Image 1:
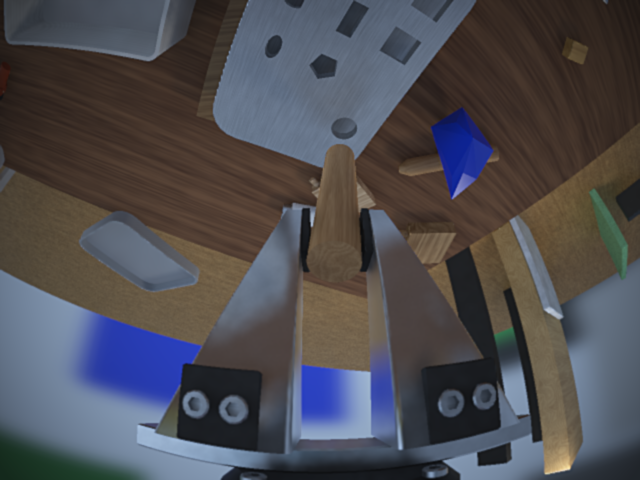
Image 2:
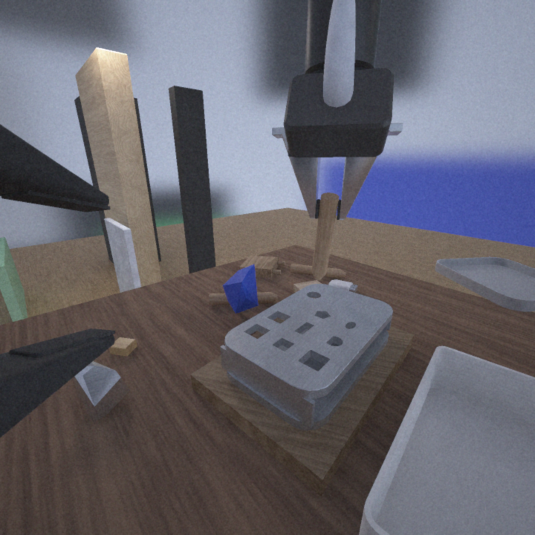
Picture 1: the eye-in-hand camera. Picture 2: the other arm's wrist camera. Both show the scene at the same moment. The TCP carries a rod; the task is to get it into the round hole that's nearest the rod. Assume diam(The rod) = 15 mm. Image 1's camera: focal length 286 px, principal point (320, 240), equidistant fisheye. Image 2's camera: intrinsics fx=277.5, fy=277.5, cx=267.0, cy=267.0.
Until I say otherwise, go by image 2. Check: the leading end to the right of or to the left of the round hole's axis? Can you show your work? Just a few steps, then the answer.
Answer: Leading end at (318, 278), round hole at (313, 294)
Gap along the axis ≈ 17.3 mm
Pushed straight in, it lands at (317, 293)
Its miss has a component of 3.2 px right
Scale that way ≈ 0.96 px/mm
Offset = 3.2 / 0.96 = 3.3 mm
Answer: right

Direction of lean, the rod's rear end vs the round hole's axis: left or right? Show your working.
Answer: Leading end at (318, 278)
50 mm back along its center line: (323, 237)
If it were straight, that would be at (321, 231)
The difference has a component of 3.1 px right
At about 1.07 px/mm, that's 3.1 / 1.07 = 2.9 mm
Its rear end leans asin(2.9 / 50) = 3° that way, so its leading end points left
Answer: right

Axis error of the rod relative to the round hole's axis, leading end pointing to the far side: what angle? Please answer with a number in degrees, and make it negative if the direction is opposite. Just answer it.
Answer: 18

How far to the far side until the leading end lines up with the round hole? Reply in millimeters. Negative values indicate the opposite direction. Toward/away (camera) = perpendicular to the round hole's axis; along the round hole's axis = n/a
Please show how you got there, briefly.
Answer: Image 2: leading end at (318, 278), round hole at (313, 294)
Image 1: leading end at (340, 151), round hole at (344, 128)
Let g be the gap along the axis, d the offset away from image 2's camera, and s the offset to the right in image 2
s ≈ 3.4 mm
In image 2 it looks 17.4 mm out along the axis: 0.9 g + 0.44 d = 17.4
In image 1 it looks 12.5 mm out along the axis: 0.53 g + 0.85 d - 0.07 s = 12.5
Solving: g = 17.3 mm, d = 4.2 mm
Answer: -4.2
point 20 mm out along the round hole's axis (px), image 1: (346, 148)
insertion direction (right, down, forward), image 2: [0.00, 0.93, 0.36]
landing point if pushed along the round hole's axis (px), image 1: (338, 134)

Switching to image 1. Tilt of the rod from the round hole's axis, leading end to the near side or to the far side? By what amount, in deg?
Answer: 18° to the far side

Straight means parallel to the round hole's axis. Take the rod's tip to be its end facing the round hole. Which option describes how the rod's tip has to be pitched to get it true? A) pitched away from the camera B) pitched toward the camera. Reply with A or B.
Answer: B
